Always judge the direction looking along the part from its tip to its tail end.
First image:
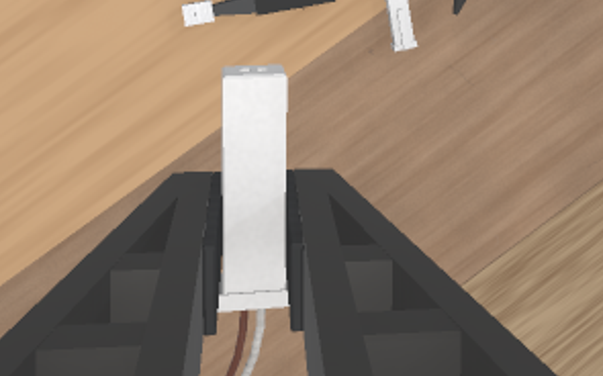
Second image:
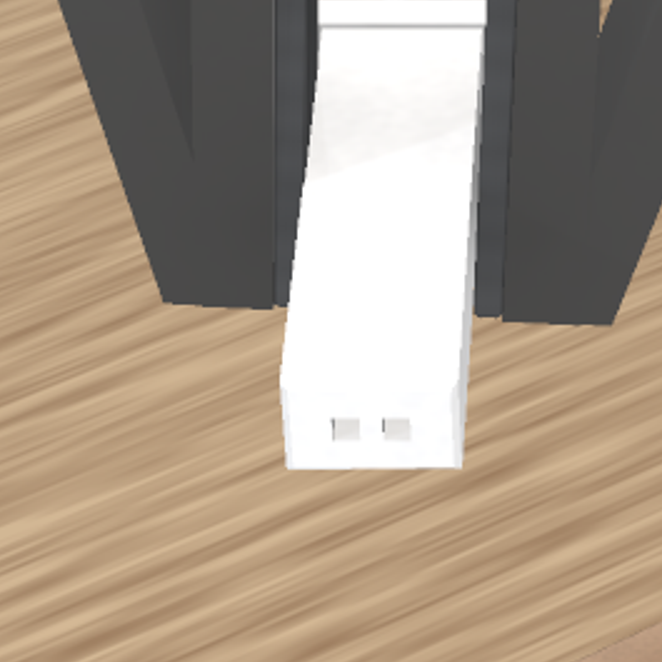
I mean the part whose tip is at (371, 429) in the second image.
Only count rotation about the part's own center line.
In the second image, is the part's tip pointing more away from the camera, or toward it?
Toward

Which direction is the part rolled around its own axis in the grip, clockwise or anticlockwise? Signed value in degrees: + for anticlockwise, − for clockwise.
+4

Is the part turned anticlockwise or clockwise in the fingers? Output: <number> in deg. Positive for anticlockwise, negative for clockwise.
+4
